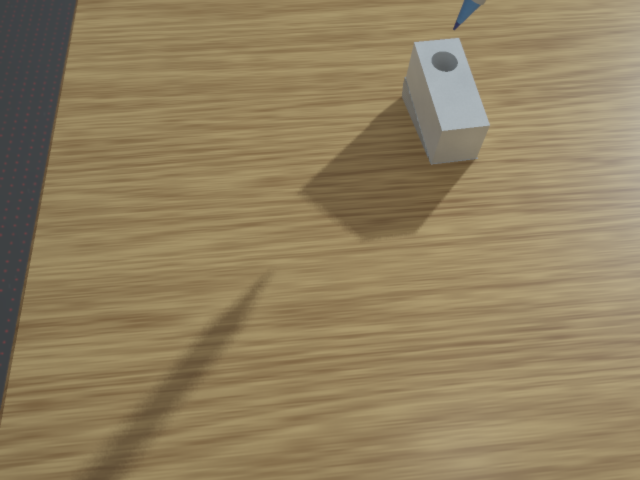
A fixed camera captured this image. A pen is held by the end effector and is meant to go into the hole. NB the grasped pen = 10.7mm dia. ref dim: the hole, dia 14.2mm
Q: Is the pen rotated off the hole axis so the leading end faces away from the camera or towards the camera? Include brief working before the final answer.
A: Leading end at [453, 29]
10 mm back along its center line: [464, 13]
If it were straight, that would be at [458, 15]
The difference has a component of 5.7 px away from the camera
At about 1.46 px/mm, that's 5.7 / 1.46 = 3.9 mm
Its rear end leans asin(3.9 / 10) = 23° that way, so its leading end points towards the camera
=> towards

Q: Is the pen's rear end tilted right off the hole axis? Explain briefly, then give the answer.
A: Leading end at [453, 29]
10 mm back along its center line: [464, 13]
If it were straight, that would be at [458, 15]
The difference has a component of 6.0 px right
At about 2.03 px/mm, that's 6.0 / 2.03 = 3.0 mm
Its rear end leans asin(3.0 / 10) = 17° that way, so its leading end points left
=> yes

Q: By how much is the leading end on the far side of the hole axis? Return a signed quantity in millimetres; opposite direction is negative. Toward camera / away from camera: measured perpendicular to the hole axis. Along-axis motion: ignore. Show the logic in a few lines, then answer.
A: Leading end at [453, 29], hole at [444, 61]
Gap along the axis ≈ 23.3 mm
Pushed straight in, it lands at [444, 61]
Its miss has a component of 0.3 px away from the camera
Scale that way ≈ 1.42 px/mm
Offset = 0.3 / 1.42 = 0.2 mm
=> 0.2
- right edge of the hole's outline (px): [457, 65]
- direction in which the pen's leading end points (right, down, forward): [-0.45, 0.67, 0.59]
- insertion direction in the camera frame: [-0.07, 0.49, 0.87]
